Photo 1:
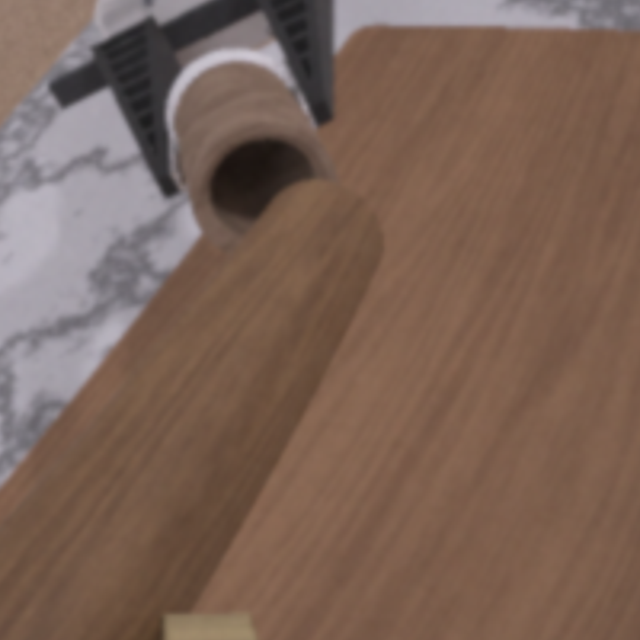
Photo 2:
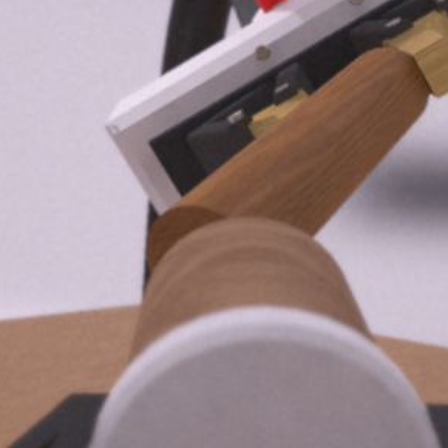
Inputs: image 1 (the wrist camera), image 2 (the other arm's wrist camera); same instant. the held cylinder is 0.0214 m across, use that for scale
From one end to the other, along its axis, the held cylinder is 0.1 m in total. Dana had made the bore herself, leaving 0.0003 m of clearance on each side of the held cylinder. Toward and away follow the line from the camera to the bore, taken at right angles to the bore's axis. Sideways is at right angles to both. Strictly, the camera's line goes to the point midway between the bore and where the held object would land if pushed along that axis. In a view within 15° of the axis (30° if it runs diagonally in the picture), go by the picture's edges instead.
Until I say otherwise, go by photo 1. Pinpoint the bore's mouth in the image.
(265, 193)

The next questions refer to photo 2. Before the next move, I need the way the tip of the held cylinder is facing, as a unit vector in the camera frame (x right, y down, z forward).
[-0.46, 0.34, -0.82]

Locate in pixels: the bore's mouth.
(247, 321)

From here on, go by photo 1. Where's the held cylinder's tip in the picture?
(323, 237)

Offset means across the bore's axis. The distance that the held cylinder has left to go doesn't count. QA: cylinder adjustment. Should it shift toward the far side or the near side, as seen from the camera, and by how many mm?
Far side, 1 mm

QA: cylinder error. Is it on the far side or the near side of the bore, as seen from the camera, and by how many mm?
Near side, 1 mm

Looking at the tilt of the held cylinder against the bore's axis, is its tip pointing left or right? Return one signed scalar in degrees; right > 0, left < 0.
27

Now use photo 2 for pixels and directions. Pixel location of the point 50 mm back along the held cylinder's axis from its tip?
(313, 158)

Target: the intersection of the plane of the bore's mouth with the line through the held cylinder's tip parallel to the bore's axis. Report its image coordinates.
(199, 316)

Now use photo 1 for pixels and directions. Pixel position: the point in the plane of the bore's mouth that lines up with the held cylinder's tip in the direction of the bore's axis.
(294, 176)

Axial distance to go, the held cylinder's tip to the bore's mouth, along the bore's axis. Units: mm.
25 mm

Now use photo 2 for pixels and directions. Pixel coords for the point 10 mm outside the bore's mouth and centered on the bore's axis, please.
(245, 298)

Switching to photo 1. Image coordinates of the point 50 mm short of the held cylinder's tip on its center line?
(204, 419)

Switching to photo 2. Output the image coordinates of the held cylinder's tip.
(201, 265)

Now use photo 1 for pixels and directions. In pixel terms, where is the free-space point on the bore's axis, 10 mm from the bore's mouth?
(274, 216)

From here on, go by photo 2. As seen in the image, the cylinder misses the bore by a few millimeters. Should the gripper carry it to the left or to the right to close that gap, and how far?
To the right, 7 mm

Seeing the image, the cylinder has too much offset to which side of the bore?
The left

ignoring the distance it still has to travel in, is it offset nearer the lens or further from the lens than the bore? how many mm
nearer the lens, 1 mm
